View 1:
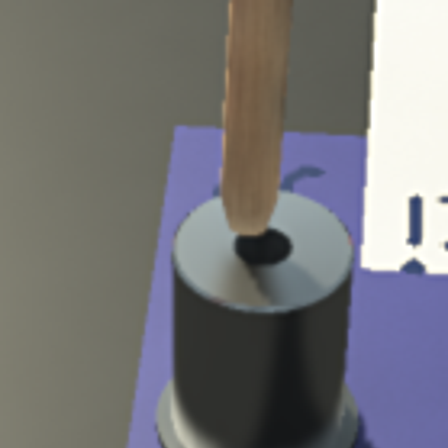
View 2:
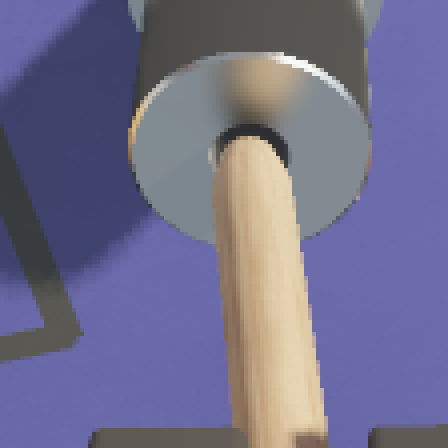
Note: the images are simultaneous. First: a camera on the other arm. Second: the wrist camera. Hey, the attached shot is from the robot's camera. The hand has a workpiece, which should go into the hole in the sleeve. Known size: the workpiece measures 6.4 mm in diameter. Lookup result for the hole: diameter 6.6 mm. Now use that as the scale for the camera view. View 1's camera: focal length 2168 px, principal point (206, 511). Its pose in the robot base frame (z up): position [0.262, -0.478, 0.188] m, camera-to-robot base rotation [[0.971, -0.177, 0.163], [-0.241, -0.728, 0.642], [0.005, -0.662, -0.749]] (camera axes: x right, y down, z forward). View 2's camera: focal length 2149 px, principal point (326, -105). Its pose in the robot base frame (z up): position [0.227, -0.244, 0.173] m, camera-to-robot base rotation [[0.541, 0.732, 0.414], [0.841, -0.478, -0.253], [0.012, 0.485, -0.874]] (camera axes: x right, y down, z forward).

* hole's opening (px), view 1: (262, 246)
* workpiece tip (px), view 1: (247, 223)
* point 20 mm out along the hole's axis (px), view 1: (267, 100)
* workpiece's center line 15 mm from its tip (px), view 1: (254, 107)
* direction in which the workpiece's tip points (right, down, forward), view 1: [-0.04, 0.72, 0.69]
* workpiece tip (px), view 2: (248, 159)
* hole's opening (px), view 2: (250, 156)
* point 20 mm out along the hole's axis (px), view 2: (245, 315)
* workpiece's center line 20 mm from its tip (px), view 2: (267, 321)
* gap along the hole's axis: 2.8 mm
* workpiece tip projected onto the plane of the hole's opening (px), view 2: (248, 138)
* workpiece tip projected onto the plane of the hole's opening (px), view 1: (247, 243)

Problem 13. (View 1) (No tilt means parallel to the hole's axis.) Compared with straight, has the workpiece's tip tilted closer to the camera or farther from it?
Closer to the camera.

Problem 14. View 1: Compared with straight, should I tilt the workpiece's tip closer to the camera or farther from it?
Farther from the camera.

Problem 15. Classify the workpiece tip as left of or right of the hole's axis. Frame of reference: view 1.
left

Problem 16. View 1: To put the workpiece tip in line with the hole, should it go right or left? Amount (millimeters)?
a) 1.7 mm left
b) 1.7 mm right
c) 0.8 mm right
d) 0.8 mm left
b
